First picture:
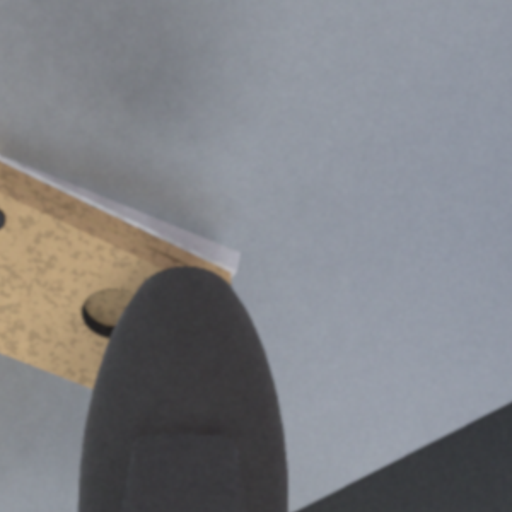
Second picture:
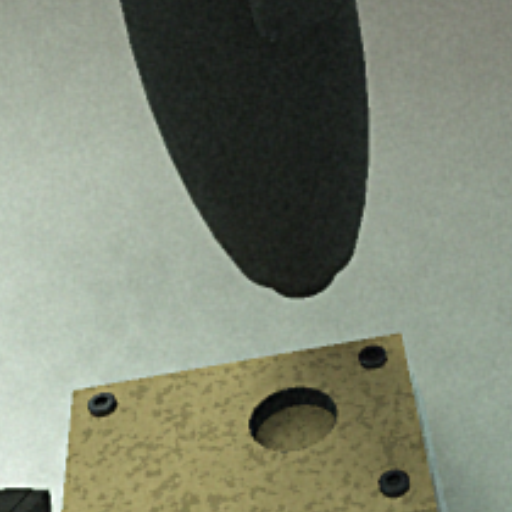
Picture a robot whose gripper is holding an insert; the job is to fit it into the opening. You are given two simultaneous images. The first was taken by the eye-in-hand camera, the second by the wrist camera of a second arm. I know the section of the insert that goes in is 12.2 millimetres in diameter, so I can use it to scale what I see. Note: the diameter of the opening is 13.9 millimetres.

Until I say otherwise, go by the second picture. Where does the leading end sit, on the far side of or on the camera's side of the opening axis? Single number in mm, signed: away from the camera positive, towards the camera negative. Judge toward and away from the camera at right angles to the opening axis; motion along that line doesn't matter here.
20.7
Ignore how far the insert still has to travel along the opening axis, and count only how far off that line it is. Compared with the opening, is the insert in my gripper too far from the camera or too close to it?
It's too far from the camera.
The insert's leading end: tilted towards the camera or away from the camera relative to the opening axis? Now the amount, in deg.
0 degrees
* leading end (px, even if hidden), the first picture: (185,289)
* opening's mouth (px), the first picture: (114,314)
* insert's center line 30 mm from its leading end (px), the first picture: (183,407)
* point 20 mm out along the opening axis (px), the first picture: (107,382)
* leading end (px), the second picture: (303,277)
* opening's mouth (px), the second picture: (293,418)
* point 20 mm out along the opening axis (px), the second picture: (267,324)
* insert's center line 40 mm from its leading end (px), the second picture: (251,54)
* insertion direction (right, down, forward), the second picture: [0.10, 0.67, 0.73]
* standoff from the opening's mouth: 10.8 mm
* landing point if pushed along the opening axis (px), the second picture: (314,326)
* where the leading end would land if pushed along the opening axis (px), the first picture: (185,253)
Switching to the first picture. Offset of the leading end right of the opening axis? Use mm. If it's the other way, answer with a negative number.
13.9
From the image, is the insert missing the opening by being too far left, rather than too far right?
No
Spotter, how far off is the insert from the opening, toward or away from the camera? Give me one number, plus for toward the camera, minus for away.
+16.9 mm
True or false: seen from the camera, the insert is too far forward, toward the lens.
True
